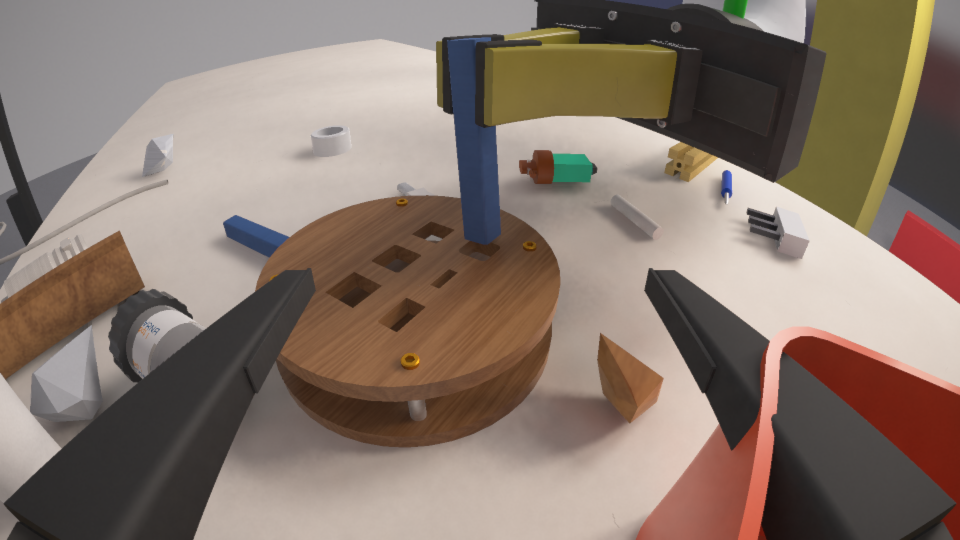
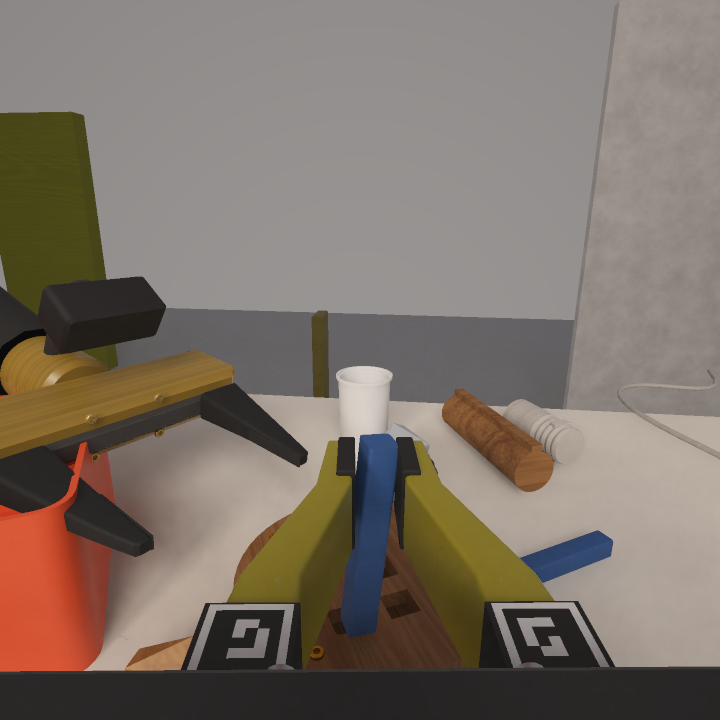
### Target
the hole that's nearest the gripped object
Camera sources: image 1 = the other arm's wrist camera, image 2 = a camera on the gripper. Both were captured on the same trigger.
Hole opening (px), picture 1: (479, 249)
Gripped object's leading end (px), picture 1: (482, 235)
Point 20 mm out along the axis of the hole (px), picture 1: (480, 198)
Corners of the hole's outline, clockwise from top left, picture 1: (456, 251), (474, 236), (502, 246), (484, 262)
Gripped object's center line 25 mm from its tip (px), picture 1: (478, 171)
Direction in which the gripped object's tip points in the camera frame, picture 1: [0.06, 0.84, 0.54]
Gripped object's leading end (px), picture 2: (358, 623)
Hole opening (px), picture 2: (346, 618)
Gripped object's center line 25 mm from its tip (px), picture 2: (365, 562)
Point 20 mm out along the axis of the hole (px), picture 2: (346, 572)
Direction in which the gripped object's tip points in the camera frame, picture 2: [-0.10, 0.96, 0.26]
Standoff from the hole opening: 2.0 mm
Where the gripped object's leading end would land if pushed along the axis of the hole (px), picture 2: (358, 628)
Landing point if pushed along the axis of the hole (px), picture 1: (482, 240)
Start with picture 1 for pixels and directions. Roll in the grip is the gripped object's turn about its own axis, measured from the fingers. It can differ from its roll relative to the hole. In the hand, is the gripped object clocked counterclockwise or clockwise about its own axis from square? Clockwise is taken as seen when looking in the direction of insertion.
Counterclockwise
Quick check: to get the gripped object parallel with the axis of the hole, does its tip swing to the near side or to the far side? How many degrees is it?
3 degrees to the far side
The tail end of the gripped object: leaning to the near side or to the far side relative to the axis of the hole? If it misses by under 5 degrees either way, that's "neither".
neither
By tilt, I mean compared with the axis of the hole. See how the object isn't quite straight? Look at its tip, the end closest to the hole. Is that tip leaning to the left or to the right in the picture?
Right
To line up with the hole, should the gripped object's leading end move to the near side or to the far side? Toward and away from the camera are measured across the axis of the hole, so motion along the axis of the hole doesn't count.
Near side
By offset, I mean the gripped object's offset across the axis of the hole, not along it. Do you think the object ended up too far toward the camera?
No
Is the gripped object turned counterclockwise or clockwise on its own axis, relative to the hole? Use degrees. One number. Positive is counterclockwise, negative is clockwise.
-1
